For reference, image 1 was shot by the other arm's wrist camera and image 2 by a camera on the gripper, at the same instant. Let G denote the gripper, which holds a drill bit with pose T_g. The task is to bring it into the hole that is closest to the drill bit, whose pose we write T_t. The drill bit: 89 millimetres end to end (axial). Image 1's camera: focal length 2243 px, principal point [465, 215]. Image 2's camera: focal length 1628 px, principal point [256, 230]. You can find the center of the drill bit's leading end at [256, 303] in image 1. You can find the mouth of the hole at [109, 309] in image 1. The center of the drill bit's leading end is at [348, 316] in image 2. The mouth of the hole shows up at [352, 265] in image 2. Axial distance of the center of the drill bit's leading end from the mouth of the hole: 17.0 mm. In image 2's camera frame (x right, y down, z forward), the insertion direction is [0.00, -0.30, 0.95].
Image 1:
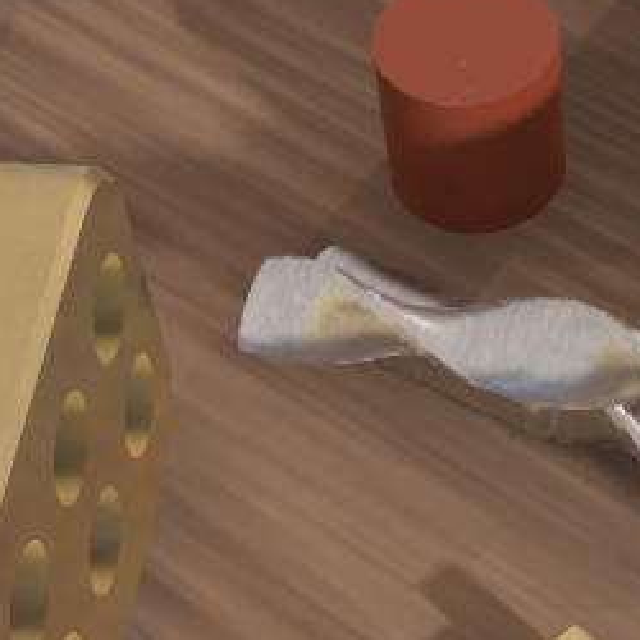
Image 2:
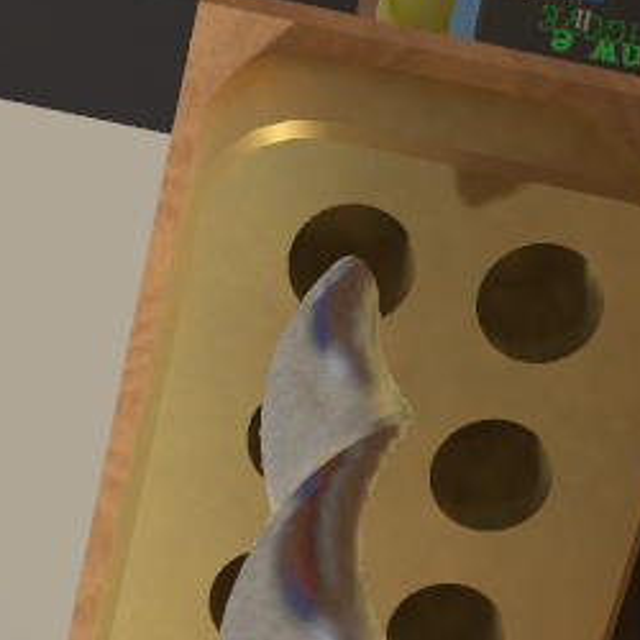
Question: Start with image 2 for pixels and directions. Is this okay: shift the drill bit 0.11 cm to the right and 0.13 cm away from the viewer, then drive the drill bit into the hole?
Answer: Not yet. Swing the drill bit's back end 8 degrees to the right and 8 degrees toward the viewer, pivoting on its leading end. Then make that move, and guide it straight in.
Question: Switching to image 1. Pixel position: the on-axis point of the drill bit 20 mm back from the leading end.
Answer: [424, 331]
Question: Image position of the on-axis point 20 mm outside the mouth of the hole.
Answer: [283, 318]
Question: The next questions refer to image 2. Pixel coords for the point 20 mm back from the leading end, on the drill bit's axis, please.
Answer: [333, 447]
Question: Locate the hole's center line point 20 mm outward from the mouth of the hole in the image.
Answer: [365, 340]
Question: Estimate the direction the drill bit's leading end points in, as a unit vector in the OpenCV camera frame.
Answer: [0.11, -0.45, 0.89]
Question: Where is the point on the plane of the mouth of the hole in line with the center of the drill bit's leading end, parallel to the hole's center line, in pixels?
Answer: [338, 254]
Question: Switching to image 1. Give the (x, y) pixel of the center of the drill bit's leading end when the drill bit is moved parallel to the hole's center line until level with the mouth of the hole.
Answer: [108, 295]
